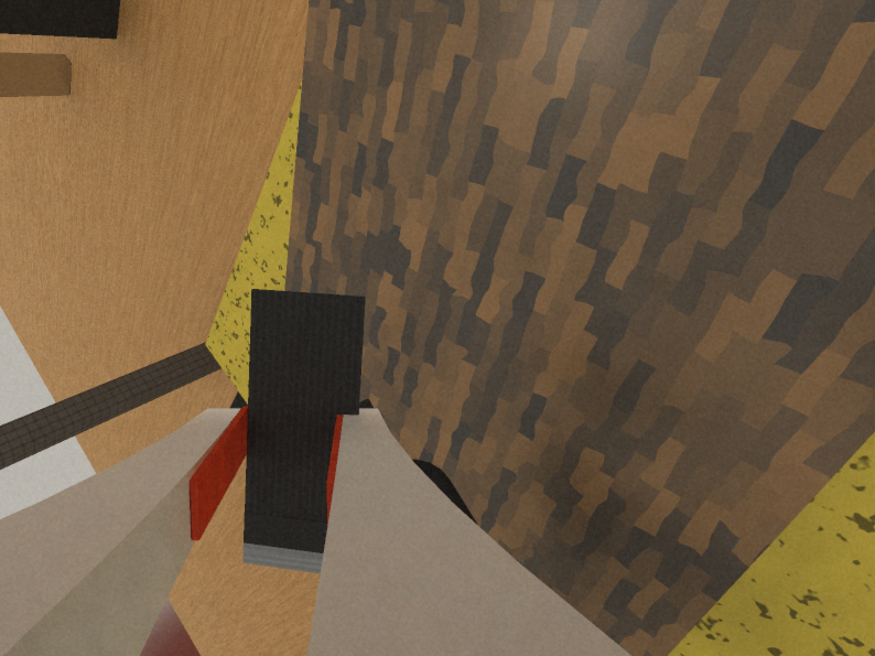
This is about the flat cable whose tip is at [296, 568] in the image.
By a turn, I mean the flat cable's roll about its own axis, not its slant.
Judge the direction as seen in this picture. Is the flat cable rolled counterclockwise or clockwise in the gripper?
clockwise
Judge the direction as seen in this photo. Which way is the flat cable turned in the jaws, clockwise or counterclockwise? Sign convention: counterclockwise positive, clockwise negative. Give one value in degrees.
-8
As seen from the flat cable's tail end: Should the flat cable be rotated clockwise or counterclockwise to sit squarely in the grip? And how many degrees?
8° counterclockwise
